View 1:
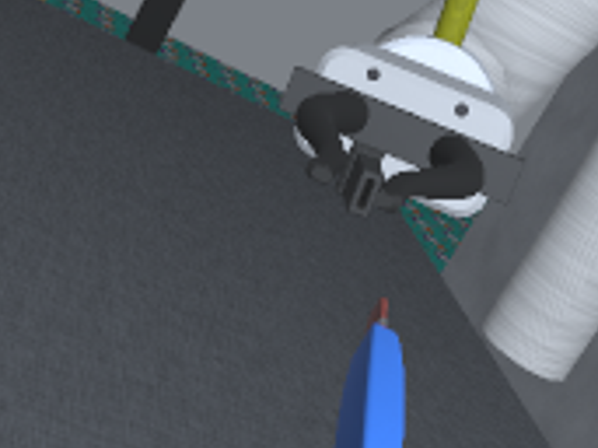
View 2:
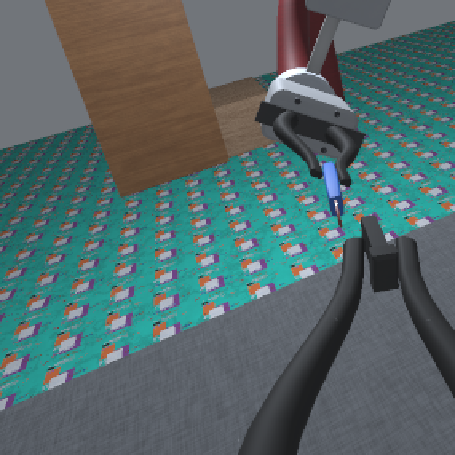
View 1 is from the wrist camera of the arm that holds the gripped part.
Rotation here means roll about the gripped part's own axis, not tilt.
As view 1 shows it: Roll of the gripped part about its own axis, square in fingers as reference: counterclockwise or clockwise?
clockwise

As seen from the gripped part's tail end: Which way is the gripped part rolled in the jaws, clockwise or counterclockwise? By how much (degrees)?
30 deg clockwise
